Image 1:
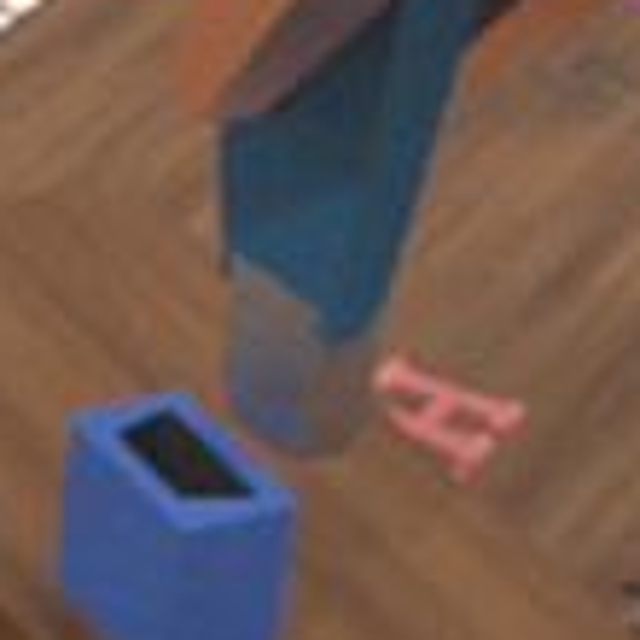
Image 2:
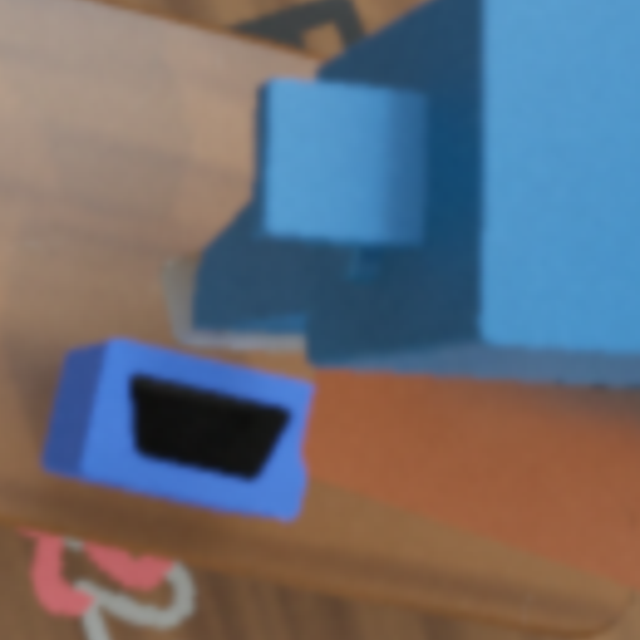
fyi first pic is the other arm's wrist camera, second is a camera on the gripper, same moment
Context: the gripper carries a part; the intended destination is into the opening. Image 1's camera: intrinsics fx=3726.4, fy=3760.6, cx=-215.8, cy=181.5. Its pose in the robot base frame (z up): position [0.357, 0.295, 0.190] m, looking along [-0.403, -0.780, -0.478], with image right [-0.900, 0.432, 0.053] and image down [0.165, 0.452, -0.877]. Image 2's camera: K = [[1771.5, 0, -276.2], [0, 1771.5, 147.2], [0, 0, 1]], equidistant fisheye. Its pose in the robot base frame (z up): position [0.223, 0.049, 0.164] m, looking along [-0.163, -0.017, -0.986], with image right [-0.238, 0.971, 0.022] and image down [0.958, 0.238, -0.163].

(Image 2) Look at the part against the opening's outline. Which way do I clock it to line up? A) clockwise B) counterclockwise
A

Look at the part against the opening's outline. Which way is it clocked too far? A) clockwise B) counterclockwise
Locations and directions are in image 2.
B

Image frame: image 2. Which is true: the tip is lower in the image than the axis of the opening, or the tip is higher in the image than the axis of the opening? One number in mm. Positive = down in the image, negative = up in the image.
-8.8

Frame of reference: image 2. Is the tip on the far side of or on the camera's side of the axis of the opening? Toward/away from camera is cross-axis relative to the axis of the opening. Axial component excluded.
Far side

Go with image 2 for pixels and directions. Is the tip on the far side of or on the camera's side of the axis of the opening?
Far side

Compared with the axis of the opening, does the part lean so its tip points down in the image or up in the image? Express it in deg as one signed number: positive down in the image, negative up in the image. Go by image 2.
0

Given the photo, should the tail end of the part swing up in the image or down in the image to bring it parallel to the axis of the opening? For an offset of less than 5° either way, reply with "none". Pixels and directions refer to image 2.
none

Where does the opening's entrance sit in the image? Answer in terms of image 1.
(181, 458)

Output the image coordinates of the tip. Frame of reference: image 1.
(280, 433)

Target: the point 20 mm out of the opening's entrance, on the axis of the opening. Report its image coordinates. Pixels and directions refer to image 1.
(208, 237)

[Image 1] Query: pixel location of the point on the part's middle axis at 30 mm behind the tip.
(326, 99)

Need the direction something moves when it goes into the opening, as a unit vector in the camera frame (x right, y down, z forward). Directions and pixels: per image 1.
[-0.05, 0.88, 0.48]

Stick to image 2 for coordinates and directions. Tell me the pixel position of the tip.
(228, 311)

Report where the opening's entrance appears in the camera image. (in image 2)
(204, 429)

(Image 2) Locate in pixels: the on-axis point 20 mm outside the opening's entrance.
(290, 427)

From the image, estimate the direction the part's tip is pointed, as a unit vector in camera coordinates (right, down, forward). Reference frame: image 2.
[-0.02, 0.16, 0.99]

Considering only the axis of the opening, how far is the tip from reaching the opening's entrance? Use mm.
0.2 mm

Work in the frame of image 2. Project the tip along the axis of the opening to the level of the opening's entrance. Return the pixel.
(227, 311)

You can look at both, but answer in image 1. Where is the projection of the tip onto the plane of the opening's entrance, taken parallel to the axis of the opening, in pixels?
(280, 434)
